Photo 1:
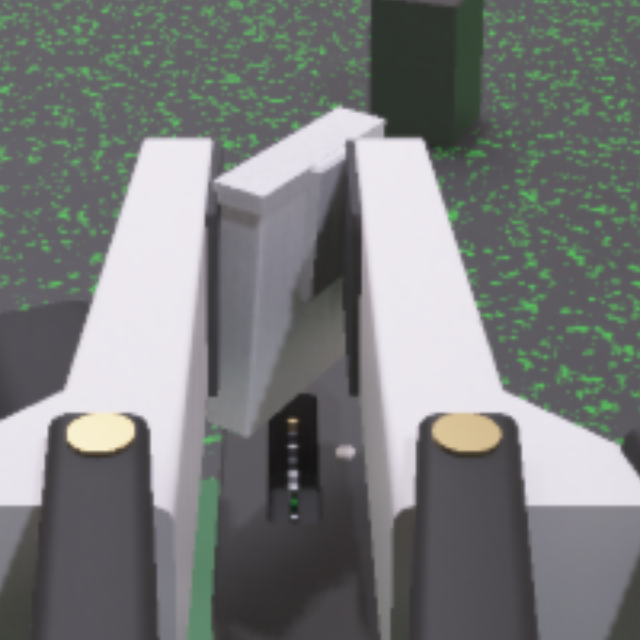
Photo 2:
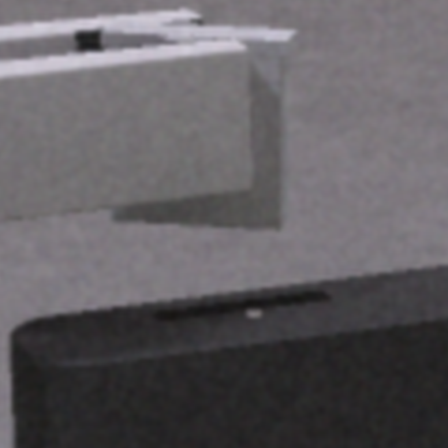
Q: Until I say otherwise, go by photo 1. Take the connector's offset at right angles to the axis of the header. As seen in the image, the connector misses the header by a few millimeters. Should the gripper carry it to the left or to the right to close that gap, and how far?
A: To the right, 0.8 mm
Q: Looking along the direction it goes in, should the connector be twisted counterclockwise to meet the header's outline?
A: Yes.
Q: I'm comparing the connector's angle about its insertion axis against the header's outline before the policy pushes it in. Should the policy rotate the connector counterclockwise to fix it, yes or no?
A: Yes.
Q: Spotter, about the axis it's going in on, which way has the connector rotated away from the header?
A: Clockwise
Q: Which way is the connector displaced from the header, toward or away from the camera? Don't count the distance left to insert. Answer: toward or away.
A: toward
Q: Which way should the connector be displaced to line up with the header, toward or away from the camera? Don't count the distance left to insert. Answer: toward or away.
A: away
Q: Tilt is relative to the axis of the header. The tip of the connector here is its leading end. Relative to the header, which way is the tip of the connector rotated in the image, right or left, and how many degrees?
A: Left, 4 degrees
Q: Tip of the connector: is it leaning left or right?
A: Left.
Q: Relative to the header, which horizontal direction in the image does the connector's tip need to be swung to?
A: Right
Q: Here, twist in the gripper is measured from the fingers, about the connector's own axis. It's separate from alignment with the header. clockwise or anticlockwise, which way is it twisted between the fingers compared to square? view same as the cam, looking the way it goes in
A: clockwise
